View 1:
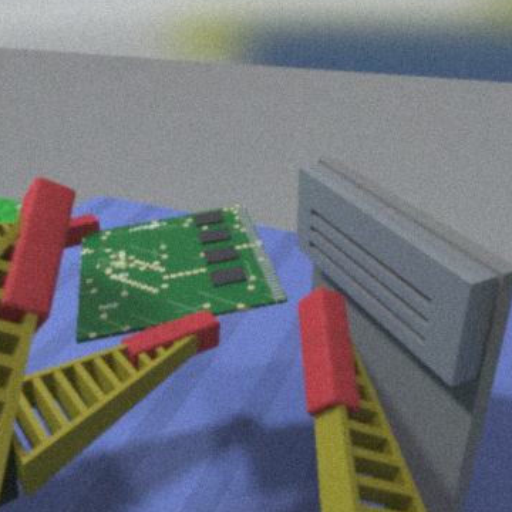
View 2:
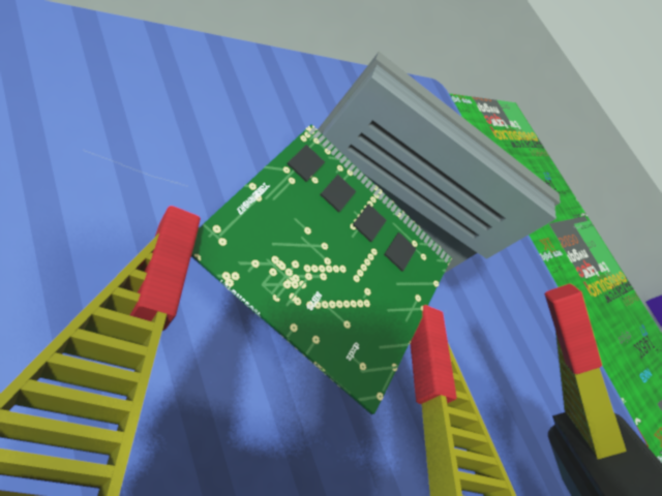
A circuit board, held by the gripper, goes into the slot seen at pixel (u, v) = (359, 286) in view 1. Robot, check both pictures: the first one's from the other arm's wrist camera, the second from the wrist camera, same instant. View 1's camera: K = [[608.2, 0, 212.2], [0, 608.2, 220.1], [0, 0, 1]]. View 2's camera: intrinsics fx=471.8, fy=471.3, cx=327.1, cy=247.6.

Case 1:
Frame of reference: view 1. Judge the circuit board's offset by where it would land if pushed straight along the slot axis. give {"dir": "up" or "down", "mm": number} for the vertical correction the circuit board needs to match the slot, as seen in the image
{"dir": "down", "mm": 22}

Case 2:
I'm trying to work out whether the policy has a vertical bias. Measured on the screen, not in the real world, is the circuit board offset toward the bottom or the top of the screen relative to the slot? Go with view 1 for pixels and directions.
Top

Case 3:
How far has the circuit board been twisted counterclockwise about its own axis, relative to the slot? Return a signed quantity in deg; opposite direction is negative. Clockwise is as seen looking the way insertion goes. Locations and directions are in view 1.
0

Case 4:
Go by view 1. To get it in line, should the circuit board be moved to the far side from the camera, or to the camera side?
To the camera side, 10 mm.

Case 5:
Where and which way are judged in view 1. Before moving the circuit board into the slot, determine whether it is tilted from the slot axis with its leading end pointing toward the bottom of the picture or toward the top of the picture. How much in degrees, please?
3° down

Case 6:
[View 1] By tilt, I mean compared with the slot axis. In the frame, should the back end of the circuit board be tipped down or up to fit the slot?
down

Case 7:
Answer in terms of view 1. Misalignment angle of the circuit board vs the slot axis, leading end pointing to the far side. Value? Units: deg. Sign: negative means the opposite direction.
-14

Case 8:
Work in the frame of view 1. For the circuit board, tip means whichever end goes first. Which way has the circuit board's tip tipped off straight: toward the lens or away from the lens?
Toward the lens, by 14°.
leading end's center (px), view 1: (262, 246)
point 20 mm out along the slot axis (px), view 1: (310, 300)
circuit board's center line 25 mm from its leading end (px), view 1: (194, 259)
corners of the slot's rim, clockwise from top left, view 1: (309, 239), (425, 338), (424, 347), (309, 246)
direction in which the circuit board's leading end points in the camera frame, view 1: [0.98, -0.18, 0.08]
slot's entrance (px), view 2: (415, 193)
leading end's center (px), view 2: (382, 193)
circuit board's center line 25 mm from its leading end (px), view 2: (349, 237)
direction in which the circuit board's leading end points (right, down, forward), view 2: [0.48, -0.62, 0.62]
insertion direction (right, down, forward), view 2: [0.25, -0.72, 0.65]
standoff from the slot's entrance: 28 mm
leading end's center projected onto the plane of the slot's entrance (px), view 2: (394, 146)
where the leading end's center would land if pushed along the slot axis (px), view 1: (329, 230)

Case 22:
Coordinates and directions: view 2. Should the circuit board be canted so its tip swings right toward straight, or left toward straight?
Left
